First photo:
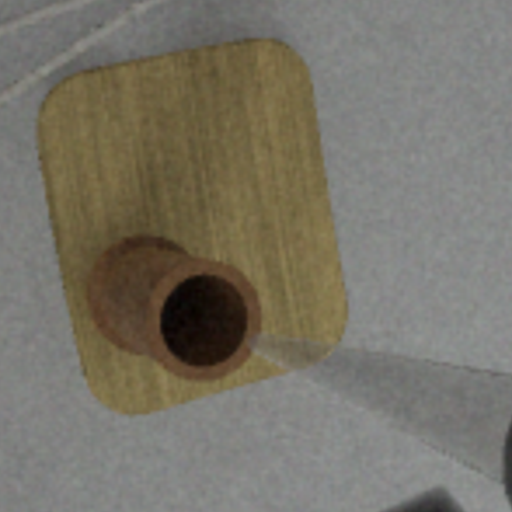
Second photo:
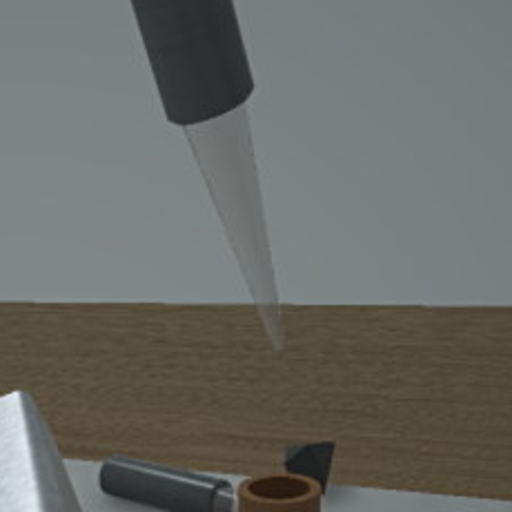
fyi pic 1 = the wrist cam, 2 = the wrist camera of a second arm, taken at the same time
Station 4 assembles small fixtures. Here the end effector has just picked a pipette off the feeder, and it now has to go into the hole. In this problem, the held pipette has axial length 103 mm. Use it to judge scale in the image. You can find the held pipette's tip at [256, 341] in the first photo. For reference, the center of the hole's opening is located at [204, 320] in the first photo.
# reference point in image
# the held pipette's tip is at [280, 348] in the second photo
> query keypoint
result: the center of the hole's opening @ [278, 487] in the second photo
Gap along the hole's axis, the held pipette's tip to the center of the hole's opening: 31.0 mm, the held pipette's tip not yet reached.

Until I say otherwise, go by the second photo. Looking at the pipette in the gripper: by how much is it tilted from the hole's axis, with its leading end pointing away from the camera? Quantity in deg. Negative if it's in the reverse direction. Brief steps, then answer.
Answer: If it were straight, the pipette would be seen about 76° from end-on
It's seen about 62° from end-on
Its back end leans 76 - 62 = 14° toward the camera, so its leading end points away from the camera
Answer: +14
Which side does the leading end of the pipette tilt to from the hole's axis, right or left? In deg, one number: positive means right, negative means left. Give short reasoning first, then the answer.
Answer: Leading end at [280, 348]
50 mm back along its center line: [212, 110]
If it were straight, that would be at [280, 84]
The difference has a component of 66.5 px left
At about 5.63 px/mm, that's 66.5 / 5.63 = 11.8 mm
Its back end leans asin(11.8 / 50) = 14° that way, so its leading end points right
Answer: +14
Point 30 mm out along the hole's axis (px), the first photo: [254, 343]
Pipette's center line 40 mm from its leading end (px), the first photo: [478, 417]
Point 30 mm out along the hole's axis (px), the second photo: [279, 352]
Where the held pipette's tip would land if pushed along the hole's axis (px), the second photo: [279, 487]
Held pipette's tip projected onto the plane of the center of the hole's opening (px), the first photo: [204, 319]
